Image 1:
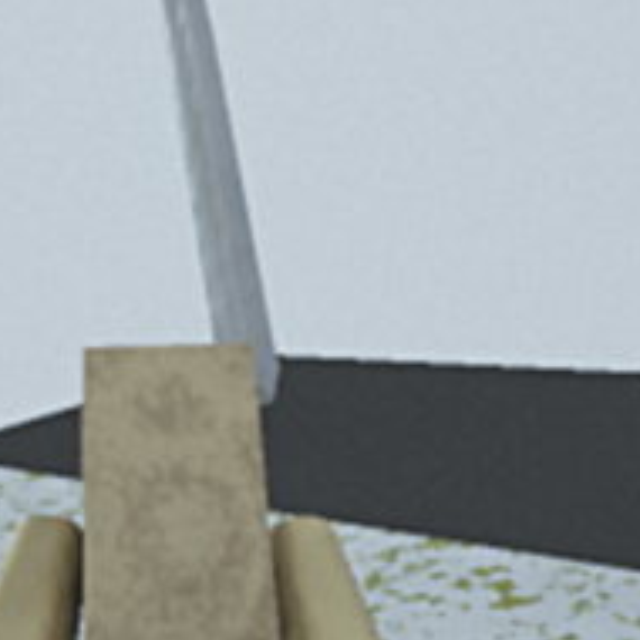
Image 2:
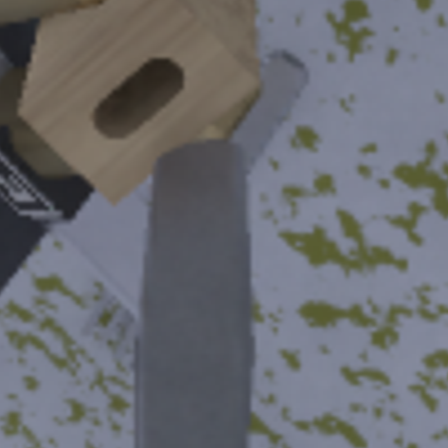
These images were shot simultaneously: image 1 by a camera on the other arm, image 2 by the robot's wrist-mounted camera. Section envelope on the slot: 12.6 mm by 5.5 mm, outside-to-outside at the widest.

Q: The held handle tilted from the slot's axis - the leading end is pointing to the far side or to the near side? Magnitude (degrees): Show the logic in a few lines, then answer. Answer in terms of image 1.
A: Leading end at [253, 392]
50 mm back along its center line: [189, 33]
If it were straight, that would be at [219, 16]
The difference has a component of 13.1 px to the far side
At about 4.98 px/mm, that's 13.1 / 4.98 = 2.6 mm
Its rear end leans asin(2.6 / 50) = 3° that way, so its leading end points to the near side
So: 3° to the near side
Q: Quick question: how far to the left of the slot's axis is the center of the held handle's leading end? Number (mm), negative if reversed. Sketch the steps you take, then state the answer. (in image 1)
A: Leading end at [253, 392], slot at [162, 394]
Gap along the axis ≈ 0.3 mm
Pushed straight in, it lands at [253, 395]
Its miss has a component of 91.6 px right
Scale that way ≈ 9.79 px/mm
Offset = 91.6 / 9.79 = 9.4 mm
So: -9.4
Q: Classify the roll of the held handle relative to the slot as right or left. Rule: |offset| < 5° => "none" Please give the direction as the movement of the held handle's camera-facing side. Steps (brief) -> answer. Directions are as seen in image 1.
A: Across its leading end, its midline runs from [243, 396] to [263, 389]
Matched to the slot, that would run from [242, 393] to [264, 391]
So it's rolled about 31° left
So: Left
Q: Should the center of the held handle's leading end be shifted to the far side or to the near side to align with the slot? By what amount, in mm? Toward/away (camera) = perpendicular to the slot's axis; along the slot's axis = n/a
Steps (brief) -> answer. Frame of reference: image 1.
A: Image 1: leading end at [253, 392], slot at [162, 394]
Image 2: leading end at [200, 150], slot at [138, 98]
Let g be the gap along the axis, d the offset away from image 1's camera, and s the offset to the right in image 1
s ≈ 9.4 mm
In image 1 it looks -0.3 mm out along the axis: 0.92 g - 0.4 d + 0.01 s = -0.3
In image 2 it looks 7.6 mm across the axis (right is positive): 0.74 d + 0.67 s = 7.6
Solving: g = 0.3 mm, d = 1.8 mm
So: 1.8 mm to the near side
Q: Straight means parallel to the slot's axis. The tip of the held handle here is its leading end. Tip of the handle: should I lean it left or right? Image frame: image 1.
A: Left.
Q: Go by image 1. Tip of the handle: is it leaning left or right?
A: Right.
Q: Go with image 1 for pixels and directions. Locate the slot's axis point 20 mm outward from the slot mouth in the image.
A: [154, 224]
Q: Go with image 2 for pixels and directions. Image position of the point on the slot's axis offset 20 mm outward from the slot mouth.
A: [131, 178]
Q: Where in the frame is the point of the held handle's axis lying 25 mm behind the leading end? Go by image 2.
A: [197, 237]
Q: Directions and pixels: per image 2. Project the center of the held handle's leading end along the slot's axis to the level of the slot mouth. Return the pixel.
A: [200, 149]
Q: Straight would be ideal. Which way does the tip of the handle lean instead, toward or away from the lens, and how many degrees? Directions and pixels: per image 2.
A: Away from the lens, 5°
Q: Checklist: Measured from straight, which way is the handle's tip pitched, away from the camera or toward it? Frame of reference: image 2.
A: The tip is pitched 5° away from the camera.
